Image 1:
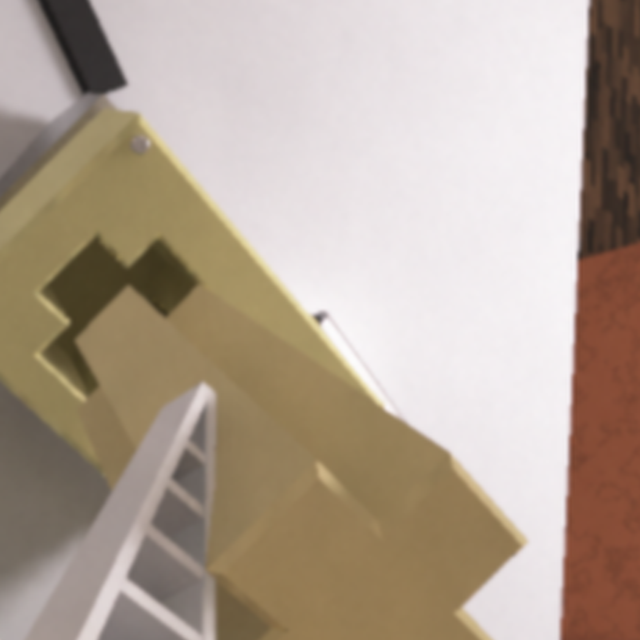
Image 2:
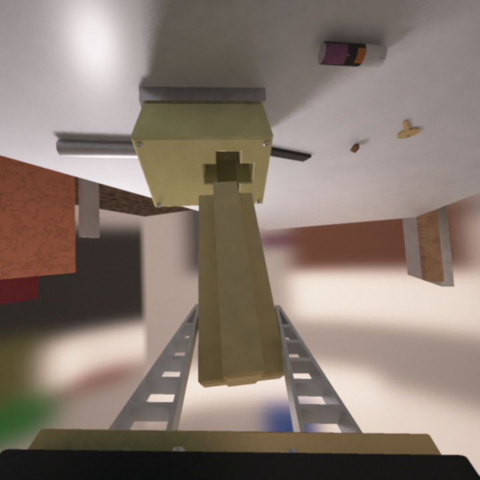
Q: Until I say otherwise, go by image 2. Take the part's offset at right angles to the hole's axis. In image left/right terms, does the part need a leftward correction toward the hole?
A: No
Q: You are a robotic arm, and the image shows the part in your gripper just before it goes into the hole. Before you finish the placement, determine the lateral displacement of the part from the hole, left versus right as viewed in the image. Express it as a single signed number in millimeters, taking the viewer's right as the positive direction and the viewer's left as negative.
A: -4 mm
